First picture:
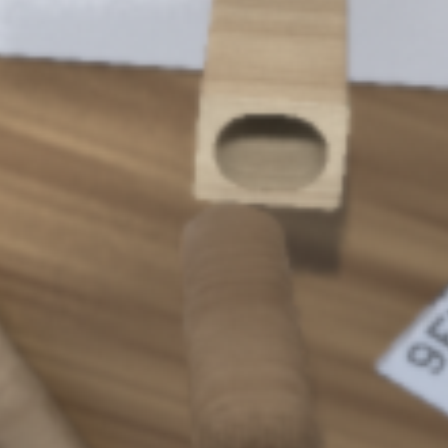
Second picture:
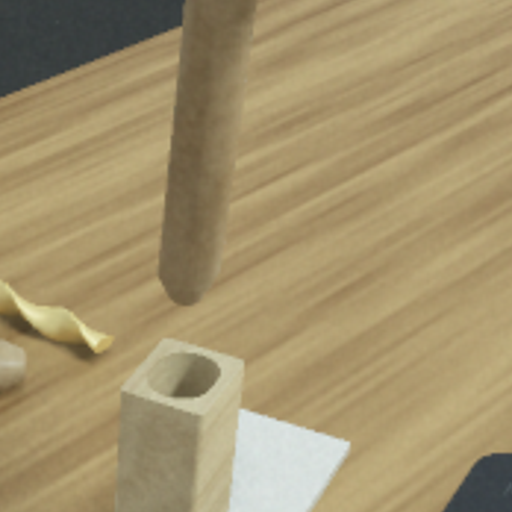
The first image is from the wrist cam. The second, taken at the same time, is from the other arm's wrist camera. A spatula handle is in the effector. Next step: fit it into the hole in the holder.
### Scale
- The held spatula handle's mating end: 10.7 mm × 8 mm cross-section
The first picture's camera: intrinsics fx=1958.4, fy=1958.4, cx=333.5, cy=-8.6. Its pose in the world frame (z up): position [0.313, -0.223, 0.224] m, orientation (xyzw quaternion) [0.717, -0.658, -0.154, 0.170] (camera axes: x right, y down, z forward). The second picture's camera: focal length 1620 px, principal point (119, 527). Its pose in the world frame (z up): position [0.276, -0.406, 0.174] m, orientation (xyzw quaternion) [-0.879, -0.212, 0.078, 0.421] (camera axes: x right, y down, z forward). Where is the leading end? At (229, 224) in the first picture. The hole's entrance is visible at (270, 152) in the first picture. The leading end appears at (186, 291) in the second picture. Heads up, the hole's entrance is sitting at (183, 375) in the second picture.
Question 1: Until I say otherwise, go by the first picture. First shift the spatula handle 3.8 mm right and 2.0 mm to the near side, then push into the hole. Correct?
Not yet. Swing the spatula handle's rear end 6 deg left and 4 deg to the far side, pivoting on its leading end. Twist it 6 deg clockwise, as seen from its rear end. Then make that move, and guide it straight in.
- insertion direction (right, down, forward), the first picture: [0.00, -0.45, 0.89]
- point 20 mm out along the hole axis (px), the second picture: (193, 252)
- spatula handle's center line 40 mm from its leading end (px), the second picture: (217, 34)
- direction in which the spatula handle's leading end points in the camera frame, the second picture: [-0.06, 0.69, 0.72]
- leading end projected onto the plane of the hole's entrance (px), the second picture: (181, 358)
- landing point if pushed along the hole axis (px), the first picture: (234, 166)

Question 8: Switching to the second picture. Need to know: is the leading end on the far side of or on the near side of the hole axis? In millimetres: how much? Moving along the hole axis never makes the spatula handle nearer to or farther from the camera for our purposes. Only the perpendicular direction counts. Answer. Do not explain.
far side, 4.3 mm

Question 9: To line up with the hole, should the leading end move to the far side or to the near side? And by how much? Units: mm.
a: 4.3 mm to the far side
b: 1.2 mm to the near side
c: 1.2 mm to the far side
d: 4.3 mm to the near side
d
